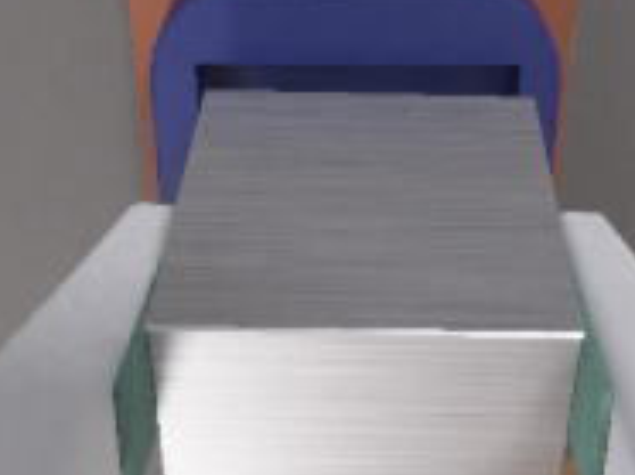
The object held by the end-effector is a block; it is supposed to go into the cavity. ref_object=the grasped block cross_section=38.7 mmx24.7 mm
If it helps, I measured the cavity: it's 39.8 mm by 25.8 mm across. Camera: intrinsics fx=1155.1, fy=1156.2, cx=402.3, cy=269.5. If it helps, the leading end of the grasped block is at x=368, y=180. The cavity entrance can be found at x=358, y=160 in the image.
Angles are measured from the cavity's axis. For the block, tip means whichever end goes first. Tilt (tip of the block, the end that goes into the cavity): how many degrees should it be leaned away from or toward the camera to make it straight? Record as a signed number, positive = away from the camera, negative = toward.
5.8°
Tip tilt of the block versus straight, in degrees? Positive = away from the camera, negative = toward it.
-5.8°
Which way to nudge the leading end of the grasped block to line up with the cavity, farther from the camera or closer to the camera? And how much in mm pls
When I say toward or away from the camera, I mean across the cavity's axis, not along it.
Closer, 1 mm
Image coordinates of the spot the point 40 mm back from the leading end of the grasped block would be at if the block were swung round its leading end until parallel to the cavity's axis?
x=385, y=369
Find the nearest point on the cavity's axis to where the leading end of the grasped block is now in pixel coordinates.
x=359, y=177
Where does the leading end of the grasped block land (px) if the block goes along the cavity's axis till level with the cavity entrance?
x=367, y=163
